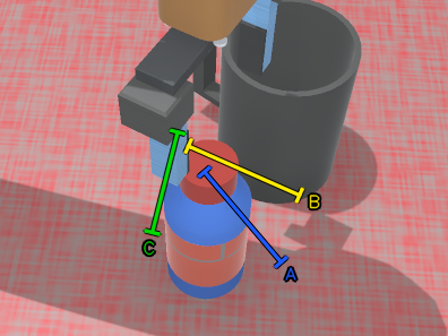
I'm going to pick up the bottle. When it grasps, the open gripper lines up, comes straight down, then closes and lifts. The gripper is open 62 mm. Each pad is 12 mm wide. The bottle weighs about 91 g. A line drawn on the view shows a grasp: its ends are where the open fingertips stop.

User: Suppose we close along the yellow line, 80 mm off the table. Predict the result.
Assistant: It slips out as the fingers close.
